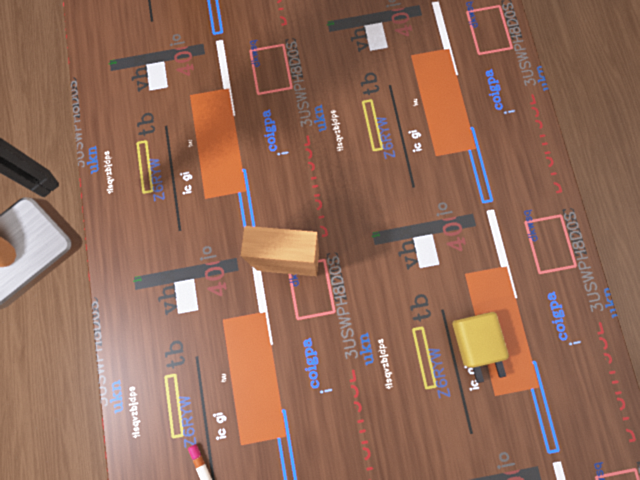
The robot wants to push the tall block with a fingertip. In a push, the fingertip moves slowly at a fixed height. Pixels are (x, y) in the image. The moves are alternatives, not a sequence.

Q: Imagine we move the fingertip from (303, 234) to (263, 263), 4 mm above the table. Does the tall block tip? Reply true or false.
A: false

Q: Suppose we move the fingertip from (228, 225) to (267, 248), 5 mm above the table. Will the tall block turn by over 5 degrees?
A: No.

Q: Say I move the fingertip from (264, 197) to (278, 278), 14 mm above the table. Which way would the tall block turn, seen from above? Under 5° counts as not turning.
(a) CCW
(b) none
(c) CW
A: a

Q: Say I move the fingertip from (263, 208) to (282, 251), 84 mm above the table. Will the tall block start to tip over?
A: Yes

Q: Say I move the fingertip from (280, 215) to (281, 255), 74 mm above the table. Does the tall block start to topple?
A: Yes

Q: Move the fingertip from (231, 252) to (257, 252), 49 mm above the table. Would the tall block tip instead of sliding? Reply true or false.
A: false
